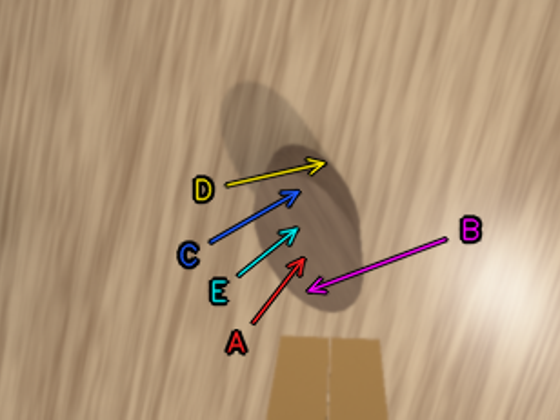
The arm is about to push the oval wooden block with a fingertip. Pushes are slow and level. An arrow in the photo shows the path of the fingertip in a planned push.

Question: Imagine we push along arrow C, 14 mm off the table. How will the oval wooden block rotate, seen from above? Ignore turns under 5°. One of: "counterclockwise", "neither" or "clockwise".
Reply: clockwise
